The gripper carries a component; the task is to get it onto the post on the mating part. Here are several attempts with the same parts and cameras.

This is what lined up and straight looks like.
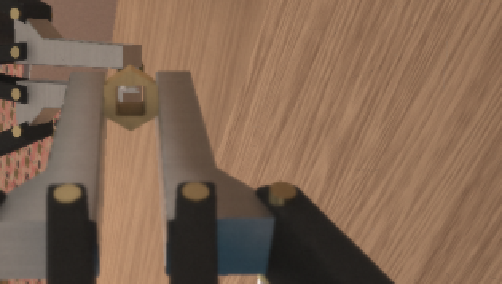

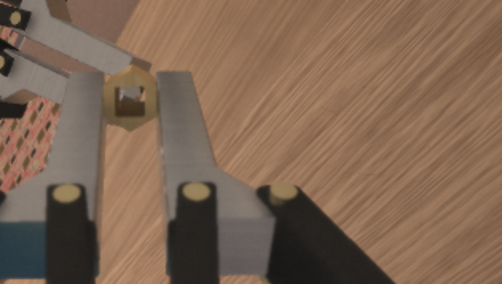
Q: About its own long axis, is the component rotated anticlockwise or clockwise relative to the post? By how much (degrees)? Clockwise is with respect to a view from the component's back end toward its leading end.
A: anticlockwise, 21 degrees
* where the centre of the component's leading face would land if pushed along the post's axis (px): (132, 88)

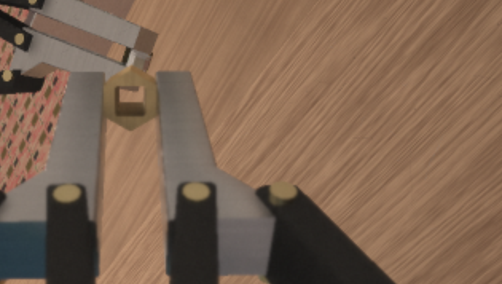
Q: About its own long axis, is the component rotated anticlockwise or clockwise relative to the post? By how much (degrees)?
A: anticlockwise, 19 degrees
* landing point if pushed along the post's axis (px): (131, 83)

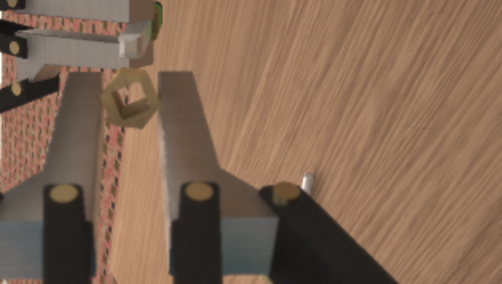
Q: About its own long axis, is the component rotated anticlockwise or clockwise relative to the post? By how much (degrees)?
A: anticlockwise, 22 degrees
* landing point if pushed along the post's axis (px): (131, 88)

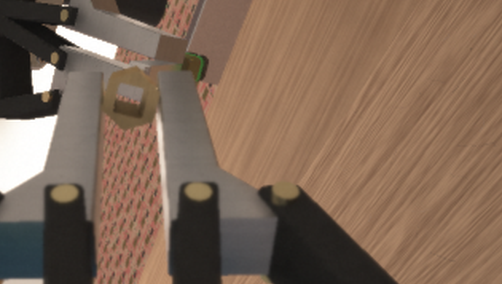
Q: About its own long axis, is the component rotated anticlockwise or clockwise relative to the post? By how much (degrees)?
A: 0 degrees
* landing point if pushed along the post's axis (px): (137, 88)

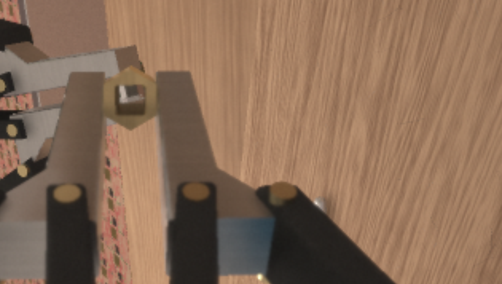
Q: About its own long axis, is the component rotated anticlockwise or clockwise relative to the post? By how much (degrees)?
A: clockwise, 13 degrees
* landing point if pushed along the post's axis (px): (131, 90)

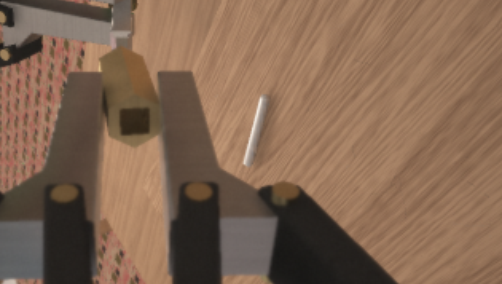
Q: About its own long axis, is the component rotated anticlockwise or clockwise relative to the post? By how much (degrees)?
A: 0 degrees
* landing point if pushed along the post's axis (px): (121, 43)

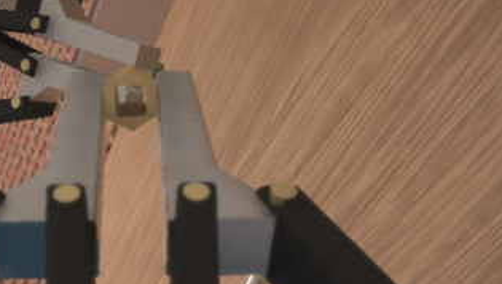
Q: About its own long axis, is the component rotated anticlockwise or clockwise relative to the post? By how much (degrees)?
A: anticlockwise, 18 degrees
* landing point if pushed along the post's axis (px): (136, 86)
